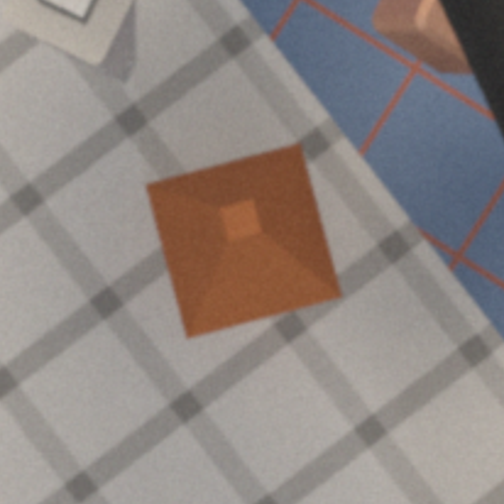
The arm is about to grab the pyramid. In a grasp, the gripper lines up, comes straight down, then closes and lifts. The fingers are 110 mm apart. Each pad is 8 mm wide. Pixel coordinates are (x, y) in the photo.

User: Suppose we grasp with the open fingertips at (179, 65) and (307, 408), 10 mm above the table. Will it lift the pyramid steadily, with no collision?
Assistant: Yes.
